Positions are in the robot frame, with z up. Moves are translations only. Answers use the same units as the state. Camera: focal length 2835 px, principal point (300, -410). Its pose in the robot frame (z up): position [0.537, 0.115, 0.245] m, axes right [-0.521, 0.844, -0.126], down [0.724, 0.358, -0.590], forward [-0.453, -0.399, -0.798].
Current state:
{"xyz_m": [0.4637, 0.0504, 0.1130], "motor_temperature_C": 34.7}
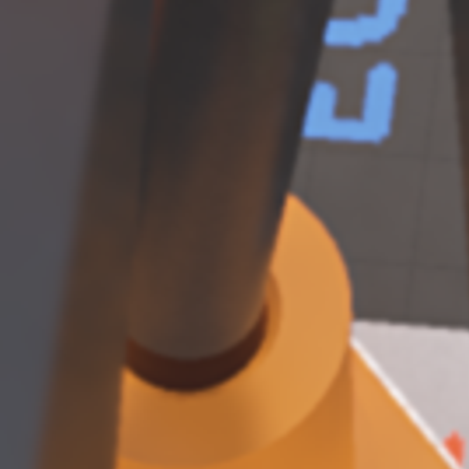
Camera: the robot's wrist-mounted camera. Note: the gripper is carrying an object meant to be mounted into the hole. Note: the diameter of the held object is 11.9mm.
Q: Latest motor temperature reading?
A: 34.7 C

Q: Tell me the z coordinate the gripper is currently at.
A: 0.1130 m

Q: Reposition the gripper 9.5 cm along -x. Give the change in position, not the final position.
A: [-0.0950, 0.0000, 0.0000]

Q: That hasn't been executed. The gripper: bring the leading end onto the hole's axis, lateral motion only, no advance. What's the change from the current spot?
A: [-0.0007, -0.0005, -0.0001]
